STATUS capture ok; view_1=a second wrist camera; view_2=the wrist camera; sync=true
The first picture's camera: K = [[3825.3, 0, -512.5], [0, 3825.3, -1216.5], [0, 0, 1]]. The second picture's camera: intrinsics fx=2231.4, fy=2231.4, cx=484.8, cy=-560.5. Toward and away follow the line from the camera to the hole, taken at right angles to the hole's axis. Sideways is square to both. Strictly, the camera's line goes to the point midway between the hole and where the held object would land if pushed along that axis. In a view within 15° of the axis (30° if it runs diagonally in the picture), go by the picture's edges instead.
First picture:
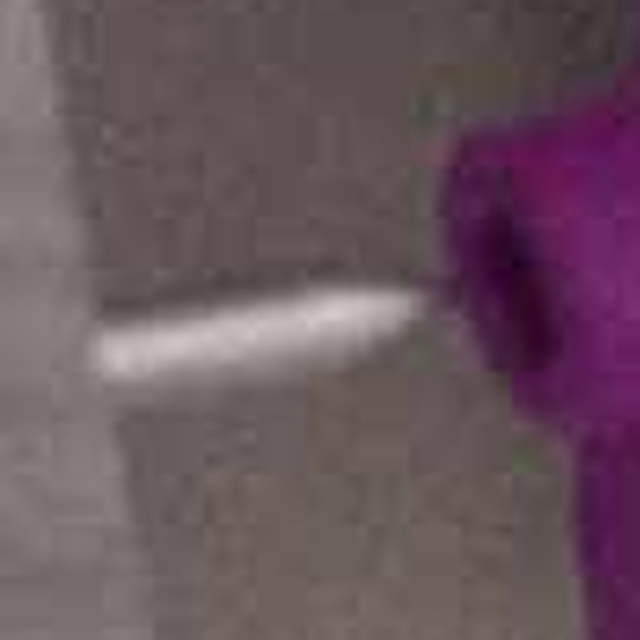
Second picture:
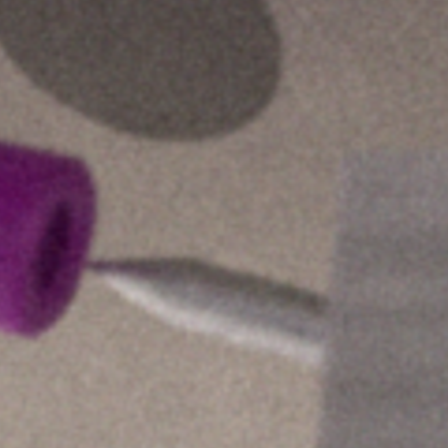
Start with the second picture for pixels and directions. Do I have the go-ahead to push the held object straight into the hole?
Not yet. Tilt the held object's rear end 3° up in the image and 6° toward the camera, pivoting on its tip. Then slide it straight in.
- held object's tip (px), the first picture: (462, 292)
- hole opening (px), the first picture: (505, 286)
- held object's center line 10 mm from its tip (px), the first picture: (147, 349)
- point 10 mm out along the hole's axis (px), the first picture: (193, 376)
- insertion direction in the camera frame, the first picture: [0.96, -0.17, 0.23]
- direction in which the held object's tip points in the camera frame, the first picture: [0.96, -0.06, 0.26]
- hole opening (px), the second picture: (61, 248)
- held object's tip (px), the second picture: (90, 264)
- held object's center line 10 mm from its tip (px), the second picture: (282, 319)
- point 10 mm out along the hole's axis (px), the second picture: (249, 291)
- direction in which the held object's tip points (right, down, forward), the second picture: [-0.96, -0.20, 0.19]
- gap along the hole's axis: 1.5 mm
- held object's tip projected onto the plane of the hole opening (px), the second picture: (61, 257)
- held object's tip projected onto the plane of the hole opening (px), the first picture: (509, 278)
